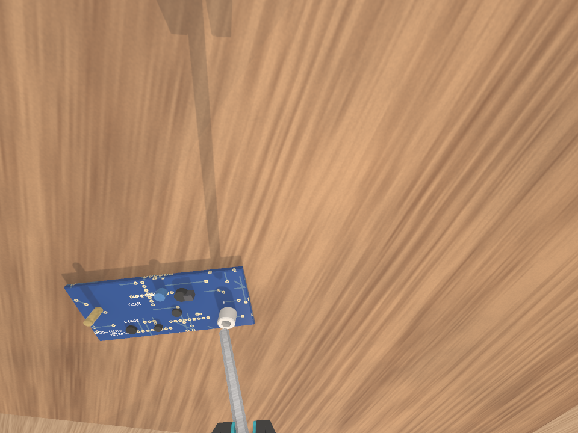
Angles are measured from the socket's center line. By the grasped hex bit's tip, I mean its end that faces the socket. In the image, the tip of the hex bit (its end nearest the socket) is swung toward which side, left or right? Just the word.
left
